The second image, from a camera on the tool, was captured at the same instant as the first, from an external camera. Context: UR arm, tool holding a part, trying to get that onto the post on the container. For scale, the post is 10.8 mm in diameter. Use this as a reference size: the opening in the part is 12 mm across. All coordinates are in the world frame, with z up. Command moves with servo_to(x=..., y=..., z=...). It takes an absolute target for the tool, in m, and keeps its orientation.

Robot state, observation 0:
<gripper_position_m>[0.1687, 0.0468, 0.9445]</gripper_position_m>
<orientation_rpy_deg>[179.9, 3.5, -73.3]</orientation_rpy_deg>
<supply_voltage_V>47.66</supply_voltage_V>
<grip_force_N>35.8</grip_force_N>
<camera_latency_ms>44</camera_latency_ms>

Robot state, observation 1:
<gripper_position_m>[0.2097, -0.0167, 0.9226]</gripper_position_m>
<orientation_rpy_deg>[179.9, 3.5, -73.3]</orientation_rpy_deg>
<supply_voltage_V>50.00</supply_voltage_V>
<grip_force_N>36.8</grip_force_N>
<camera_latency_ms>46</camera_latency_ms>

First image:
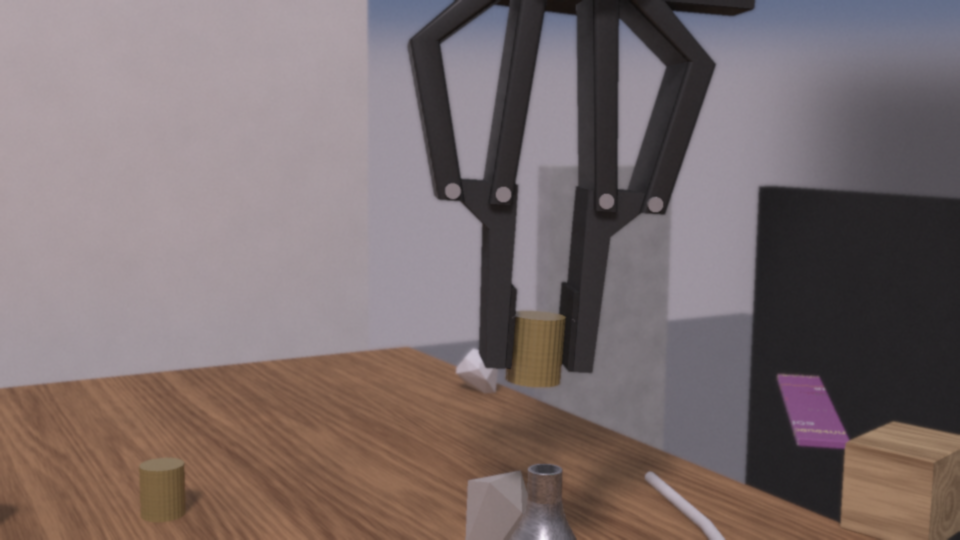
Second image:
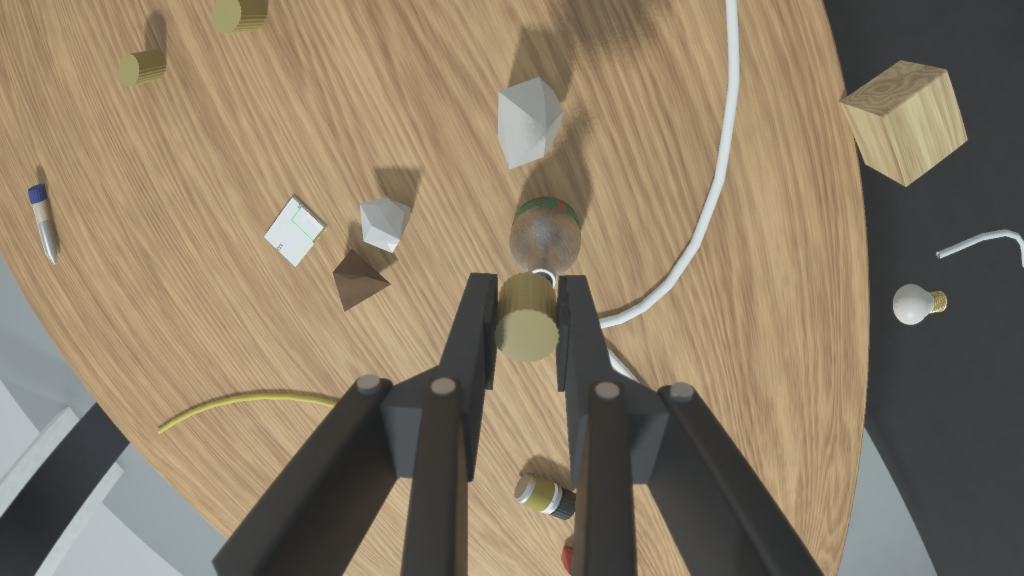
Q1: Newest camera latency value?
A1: 46 ms

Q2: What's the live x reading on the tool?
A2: 0.2097 m

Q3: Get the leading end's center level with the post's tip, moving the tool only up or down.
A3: servo_to(x=0.2097, y=-0.0167, z=0.8966)
